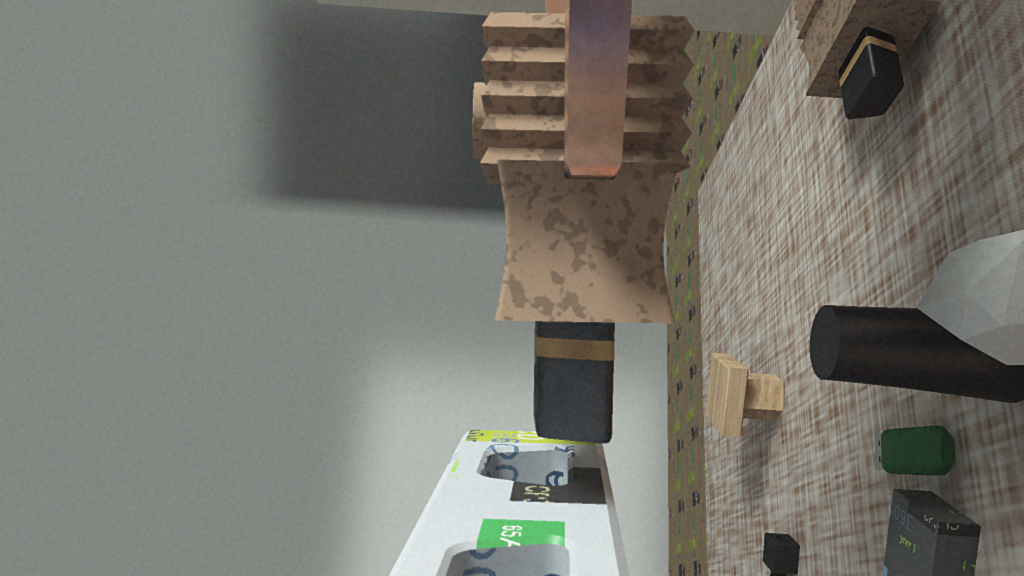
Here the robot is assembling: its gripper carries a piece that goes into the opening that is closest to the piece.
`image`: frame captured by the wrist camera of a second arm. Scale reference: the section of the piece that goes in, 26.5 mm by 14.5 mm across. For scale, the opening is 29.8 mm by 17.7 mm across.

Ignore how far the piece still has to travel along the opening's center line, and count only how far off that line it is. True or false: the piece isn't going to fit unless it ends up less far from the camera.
False
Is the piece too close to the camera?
Yes.
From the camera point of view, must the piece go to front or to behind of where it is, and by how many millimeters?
To behind, 6.0 mm
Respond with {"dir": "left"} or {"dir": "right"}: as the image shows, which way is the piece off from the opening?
{"dir": "right"}
